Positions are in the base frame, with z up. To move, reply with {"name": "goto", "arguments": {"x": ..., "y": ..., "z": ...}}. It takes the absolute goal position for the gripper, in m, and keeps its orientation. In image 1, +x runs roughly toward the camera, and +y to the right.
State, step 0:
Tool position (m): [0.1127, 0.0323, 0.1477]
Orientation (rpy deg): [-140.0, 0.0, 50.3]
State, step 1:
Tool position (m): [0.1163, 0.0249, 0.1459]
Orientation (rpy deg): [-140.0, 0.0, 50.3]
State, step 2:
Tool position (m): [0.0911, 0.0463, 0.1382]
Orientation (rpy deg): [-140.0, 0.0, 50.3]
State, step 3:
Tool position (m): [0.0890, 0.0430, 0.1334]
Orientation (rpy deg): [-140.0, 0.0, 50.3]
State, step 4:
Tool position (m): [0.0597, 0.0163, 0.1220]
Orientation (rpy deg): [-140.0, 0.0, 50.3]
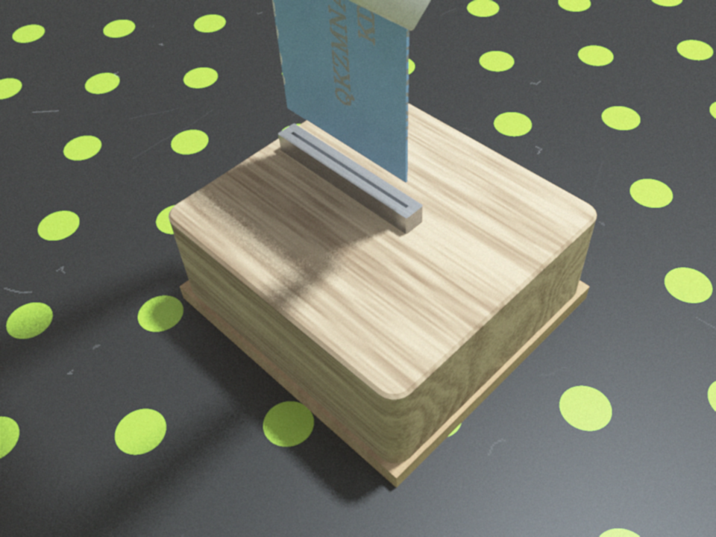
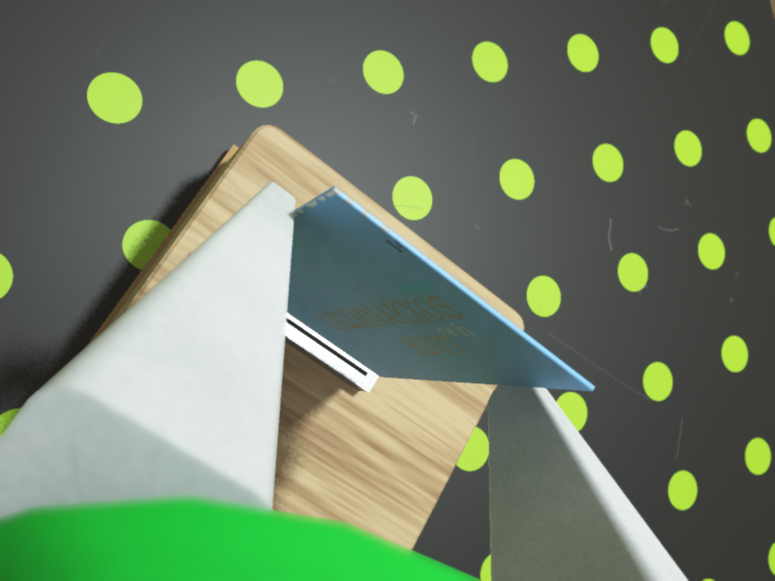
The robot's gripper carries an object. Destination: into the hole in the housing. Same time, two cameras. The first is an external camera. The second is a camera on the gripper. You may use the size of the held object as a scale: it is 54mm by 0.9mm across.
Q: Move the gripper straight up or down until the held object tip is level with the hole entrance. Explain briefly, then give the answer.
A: Now at [0.0597, 0.0163, 0.1220]
Move by [0.0000, 0.0000, -0.0106]
x: 0.0597 + 0.0000 = 0.0597
y: 0.0163 + 0.0000 = 0.0163
z: 0.1220 - 0.0106 = 0.1114
Answer: {"name": "goto", "arguments": {"x": 0.0597, "y": 0.0163, "z": 0.1114}}
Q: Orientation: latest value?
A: [-140.0, 0.0, 50.3]
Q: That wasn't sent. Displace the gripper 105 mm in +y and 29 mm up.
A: {"name": "goto", "arguments": {"x": 0.0597, "y": 0.1213, "z": 0.1510}}
